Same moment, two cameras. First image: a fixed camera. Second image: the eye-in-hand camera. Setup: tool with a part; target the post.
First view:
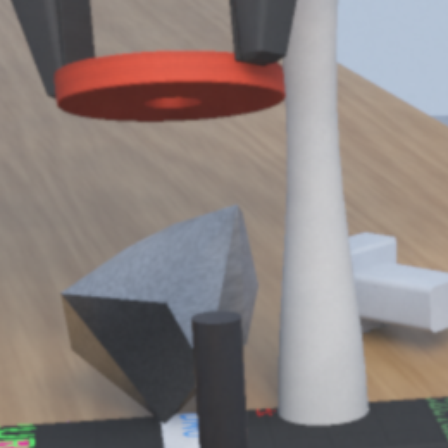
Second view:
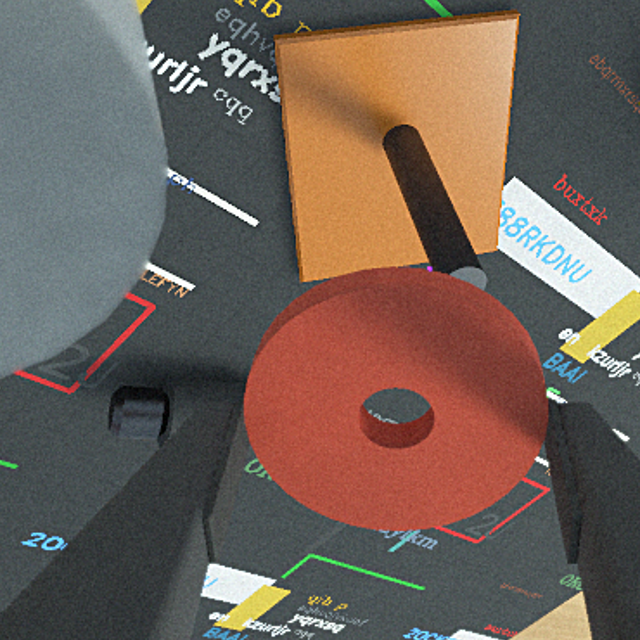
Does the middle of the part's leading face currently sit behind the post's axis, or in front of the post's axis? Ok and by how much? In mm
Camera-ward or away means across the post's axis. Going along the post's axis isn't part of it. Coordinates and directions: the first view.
behind, 26.1 mm
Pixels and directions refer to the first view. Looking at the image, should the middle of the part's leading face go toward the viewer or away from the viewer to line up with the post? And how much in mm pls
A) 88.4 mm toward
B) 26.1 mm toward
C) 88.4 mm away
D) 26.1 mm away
B
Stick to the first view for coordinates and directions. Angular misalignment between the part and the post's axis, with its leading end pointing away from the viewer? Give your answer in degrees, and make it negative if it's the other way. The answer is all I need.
-20
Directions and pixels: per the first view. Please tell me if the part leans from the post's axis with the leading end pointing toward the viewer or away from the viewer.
toward
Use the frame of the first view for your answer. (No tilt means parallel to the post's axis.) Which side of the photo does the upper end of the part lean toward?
The left.
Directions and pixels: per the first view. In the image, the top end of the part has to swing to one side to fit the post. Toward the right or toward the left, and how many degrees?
Toward the right, 2°
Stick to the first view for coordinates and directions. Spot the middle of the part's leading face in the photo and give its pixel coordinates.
(173, 102)
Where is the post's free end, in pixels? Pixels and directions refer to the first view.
(216, 317)
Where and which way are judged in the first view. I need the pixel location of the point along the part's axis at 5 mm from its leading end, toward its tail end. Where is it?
(170, 77)
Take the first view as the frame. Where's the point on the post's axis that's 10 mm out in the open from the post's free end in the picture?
(213, 265)
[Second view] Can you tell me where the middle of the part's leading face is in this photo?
(397, 394)
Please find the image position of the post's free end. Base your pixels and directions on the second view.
(464, 285)
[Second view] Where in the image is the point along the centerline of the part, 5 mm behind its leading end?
(396, 415)
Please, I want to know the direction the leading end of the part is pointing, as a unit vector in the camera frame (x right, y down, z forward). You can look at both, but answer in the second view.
[0.00, -0.47, 0.88]
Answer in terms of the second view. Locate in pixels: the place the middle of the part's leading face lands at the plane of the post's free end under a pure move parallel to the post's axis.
(349, 238)
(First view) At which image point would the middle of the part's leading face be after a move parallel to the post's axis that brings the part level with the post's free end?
(184, 283)
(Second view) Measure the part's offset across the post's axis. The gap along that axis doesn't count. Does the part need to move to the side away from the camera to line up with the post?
Yes
